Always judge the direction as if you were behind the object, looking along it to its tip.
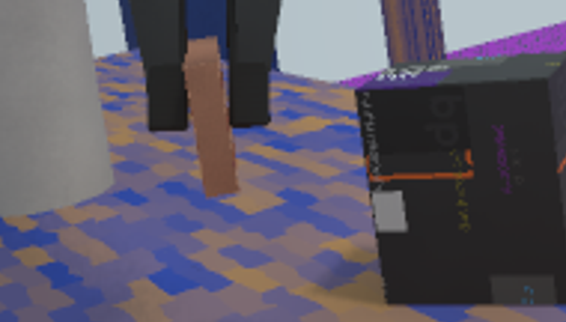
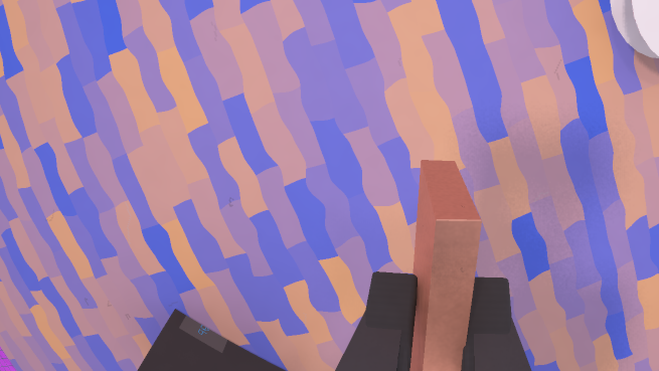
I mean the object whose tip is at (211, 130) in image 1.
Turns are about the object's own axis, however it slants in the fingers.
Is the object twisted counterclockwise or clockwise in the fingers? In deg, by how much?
8 degrees clockwise
